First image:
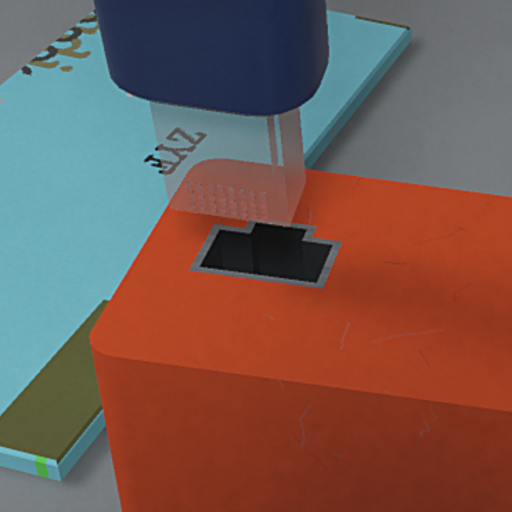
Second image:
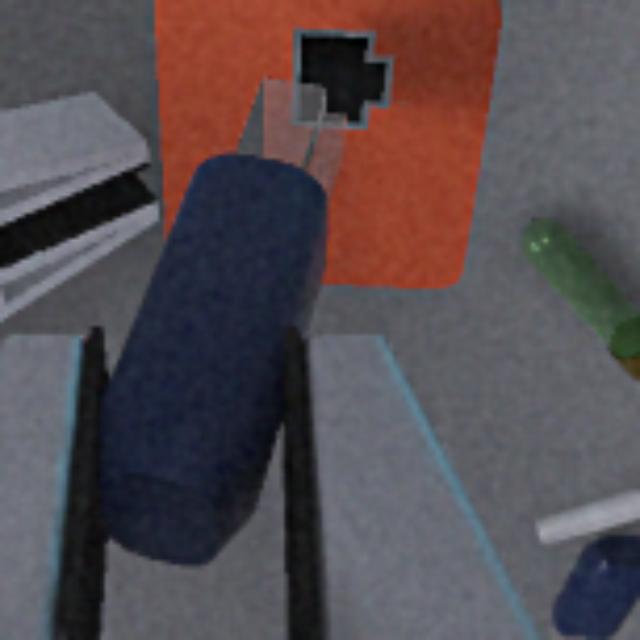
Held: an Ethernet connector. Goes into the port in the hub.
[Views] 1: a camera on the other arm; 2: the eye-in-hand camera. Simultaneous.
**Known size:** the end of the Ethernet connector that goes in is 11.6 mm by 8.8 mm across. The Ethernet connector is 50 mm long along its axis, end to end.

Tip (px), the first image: (239, 197)
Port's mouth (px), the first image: (267, 256)
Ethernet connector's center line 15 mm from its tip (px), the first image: (221, 66)
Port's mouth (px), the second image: (332, 80)
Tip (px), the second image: (294, 123)
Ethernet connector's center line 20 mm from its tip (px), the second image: (248, 260)
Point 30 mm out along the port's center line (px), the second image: (322, 280)
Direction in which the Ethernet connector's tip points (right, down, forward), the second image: [0.26, -0.64, 0.73]
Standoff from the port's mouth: 9.1 mm
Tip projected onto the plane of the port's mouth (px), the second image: (298, 69)
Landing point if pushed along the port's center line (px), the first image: (246, 275)
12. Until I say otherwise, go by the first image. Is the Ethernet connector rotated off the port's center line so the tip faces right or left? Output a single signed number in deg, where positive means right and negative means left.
2.2
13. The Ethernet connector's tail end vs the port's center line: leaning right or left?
Left
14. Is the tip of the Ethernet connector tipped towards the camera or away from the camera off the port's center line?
Away
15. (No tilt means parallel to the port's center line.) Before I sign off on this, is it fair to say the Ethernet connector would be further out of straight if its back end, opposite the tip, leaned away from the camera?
No
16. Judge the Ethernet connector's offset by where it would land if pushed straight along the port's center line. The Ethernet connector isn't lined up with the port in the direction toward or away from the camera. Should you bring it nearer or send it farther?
Farther
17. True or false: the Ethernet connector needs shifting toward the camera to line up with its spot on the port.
False
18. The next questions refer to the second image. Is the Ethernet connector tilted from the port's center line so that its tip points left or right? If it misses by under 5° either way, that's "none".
Right
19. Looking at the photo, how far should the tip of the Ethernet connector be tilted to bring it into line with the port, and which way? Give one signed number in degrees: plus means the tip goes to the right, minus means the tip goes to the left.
-9.5°
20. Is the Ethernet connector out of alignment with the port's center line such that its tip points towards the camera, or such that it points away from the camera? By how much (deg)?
Towards, 0.9°
